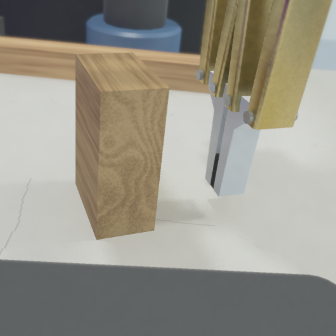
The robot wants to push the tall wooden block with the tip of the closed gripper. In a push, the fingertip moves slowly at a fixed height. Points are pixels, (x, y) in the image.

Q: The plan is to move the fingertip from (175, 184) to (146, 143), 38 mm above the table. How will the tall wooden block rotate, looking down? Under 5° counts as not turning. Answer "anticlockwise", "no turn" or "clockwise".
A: anticlockwise
